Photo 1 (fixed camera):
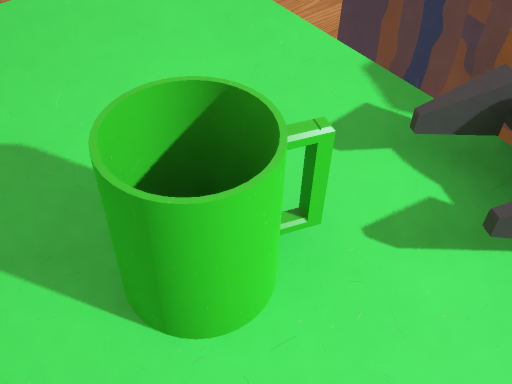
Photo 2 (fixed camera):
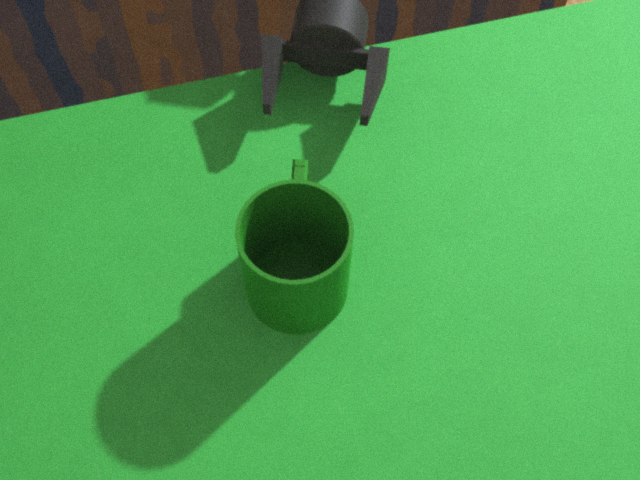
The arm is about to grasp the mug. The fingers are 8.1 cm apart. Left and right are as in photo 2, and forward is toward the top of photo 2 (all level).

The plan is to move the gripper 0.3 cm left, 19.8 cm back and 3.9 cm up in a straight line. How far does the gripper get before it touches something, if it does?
About 12.3 cm
